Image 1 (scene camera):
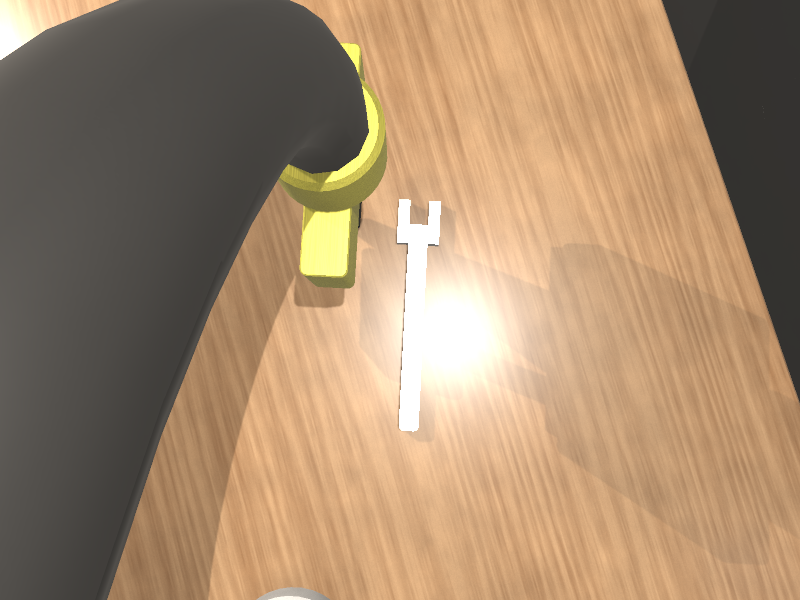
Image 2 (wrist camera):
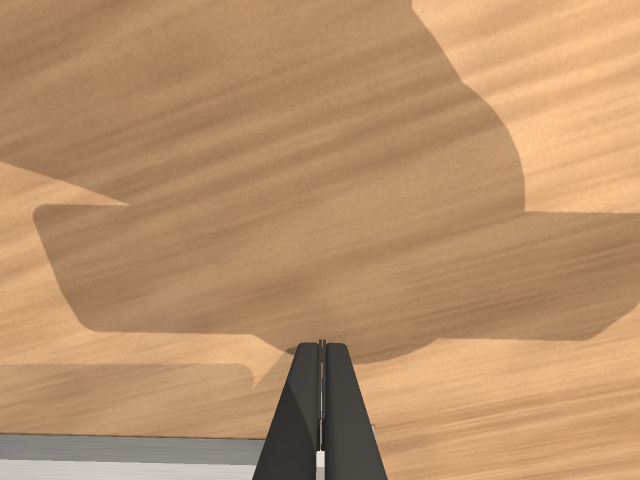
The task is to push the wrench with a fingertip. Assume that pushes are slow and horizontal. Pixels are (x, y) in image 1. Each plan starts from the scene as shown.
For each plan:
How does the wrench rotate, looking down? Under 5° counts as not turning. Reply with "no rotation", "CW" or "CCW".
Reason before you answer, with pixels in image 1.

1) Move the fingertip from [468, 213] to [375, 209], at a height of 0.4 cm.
Center of mass: [414, 303]
Looking along the push, its line passes 6.8 cm right of the center of mass.
Pushing on the right turns it counterclockwise.
Answer: CCW

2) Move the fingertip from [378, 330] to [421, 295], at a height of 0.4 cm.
Center of mass: [414, 303]
Looking along the push, its line passes 0.1 cm left of the center of mass.
That leaves almost no lever to turn it.
Answer: no rotation

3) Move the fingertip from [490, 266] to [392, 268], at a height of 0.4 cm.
Center of mass: [414, 303]
Looking along the push, its line passes 2.6 cm right of the center of mass.
Pushing on the right turns it counterclockwise.
Answer: CCW
